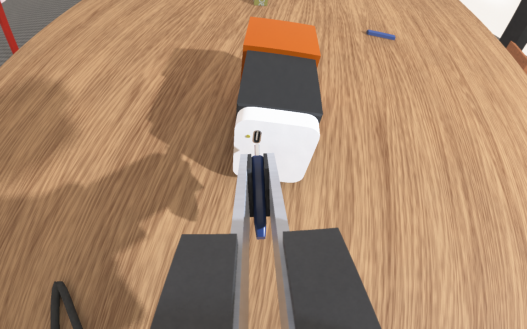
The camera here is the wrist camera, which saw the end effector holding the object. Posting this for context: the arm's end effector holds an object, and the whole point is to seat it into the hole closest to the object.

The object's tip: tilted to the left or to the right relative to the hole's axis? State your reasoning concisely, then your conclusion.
Tip at (257, 147)
30 mm back along its center line: (259, 210)
If it were straight, that would be at (251, 204)
The difference has a component of 8.7 px to the right
At about 2.36 px/mm, that's 8.7 / 2.36 = 3.7 mm
Its rear end leans asin(3.7 / 30) = 7° that way, so its tip points to the left
=> left
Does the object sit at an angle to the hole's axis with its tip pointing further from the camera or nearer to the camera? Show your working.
If it were straight, the object would be seen about 51° from end-on
It's seen about 65° from end-on
Its rear end leans 65 - 51 = 14° further from the camera, so its tip points nearer to the camera
=> nearer
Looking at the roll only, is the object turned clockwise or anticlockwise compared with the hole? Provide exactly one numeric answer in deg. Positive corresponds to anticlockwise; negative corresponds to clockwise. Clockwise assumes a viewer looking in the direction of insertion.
6
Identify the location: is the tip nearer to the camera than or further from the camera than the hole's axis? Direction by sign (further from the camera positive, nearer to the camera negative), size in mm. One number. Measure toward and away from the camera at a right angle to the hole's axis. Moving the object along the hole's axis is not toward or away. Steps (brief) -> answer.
Tip at (257, 147), hole at (256, 136)
Gap along the axis ≈ 5.9 mm
Pushed straight in, it lands at (257, 137)
Its miss has a component of 0.9 px further from the camera
Scale that way ≈ 1.35 px/mm
Offset = 0.9 / 1.35 = 0.7 mm
=> 0.7
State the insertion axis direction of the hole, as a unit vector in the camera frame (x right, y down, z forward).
[0.06, -0.81, 0.58]
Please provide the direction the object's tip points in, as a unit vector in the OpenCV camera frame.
[-0.05, -0.93, 0.36]
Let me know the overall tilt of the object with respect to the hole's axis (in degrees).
15 degrees
